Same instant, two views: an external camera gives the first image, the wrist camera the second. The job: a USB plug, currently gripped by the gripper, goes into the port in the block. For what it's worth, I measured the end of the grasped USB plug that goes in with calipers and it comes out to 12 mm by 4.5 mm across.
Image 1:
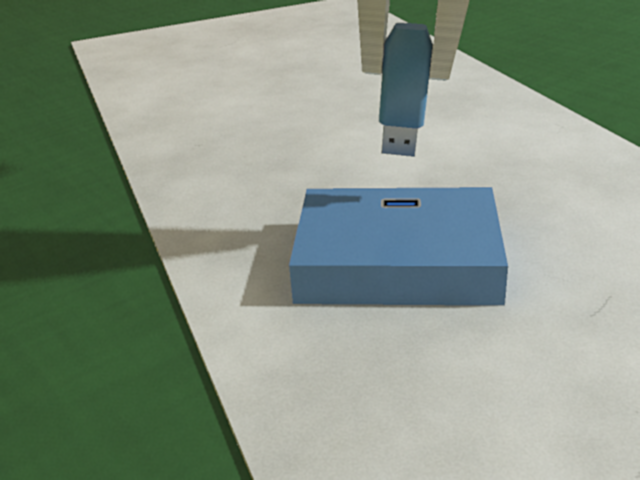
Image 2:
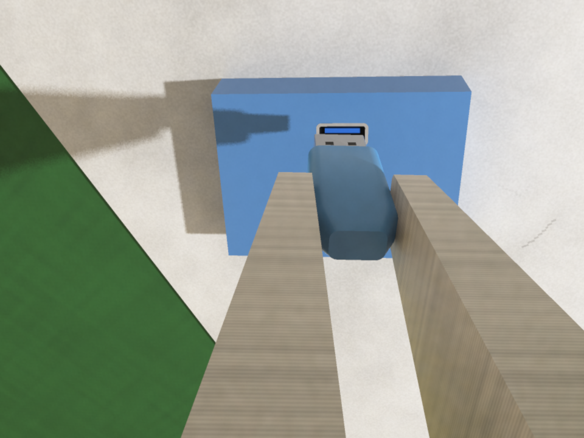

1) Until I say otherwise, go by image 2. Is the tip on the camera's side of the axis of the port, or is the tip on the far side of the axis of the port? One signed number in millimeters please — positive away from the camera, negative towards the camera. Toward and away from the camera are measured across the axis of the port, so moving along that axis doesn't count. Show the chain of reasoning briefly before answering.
Image 2: tip at (338, 142), port at (342, 134)
Image 1: tip at (398, 152), port at (400, 203)
Let g be the gap along the axis, d the offset away from image 2's camera, and s the offset to the right in image 2
s ≈ -0.9 mm
In image 2 it looks 1.9 mm out along the axis: 0.36 g + 0.93 d + 0.01 s = 1.9
In image 1 it looks 17.7 mm out along the axis: 0.87 g - 0.49 d - 0.02 s = 17.7
Solving: g = 17.6 mm, d = -4.8 mm
Final answer: -4.8
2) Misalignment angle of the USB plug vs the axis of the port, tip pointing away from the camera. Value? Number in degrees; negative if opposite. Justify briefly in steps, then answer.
If it were straight, the USB plug would be seen about 22° from end-on
It's seen about 24° from end-on
Its back end leans 24 - 22 = 2° away from the camera, so its tip points towards the camera
Final answer: -2
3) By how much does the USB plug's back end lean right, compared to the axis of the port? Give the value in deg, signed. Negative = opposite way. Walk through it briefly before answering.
Tip at (338, 142)
30 mm back along its center line: (349, 202)
If it were straight, that would be at (336, 199)
The difference has a component of 13.7 px right
At about 5.05 px/mm, that's 13.7 / 5.05 = 2.7 mm
Its back end leans asin(2.7 / 30) = 5° that way, so its tip points left
Final answer: 5
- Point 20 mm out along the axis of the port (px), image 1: (400, 152)
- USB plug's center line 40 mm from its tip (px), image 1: (408, 42)
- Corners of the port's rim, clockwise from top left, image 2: (319, 126), (365, 126), (364, 143), (319, 143)
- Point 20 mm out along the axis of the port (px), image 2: (341, 164)
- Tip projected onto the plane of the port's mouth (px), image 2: (339, 118)
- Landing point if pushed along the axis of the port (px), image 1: (398, 196)
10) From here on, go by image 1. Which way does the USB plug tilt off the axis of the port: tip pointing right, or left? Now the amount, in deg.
Left, 5°
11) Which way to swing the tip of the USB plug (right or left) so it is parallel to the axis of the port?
Right
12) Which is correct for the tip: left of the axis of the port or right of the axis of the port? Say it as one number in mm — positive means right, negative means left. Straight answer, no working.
-0.8
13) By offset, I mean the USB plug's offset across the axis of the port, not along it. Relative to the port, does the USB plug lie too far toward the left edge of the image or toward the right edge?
It lies too far toward the left edge.
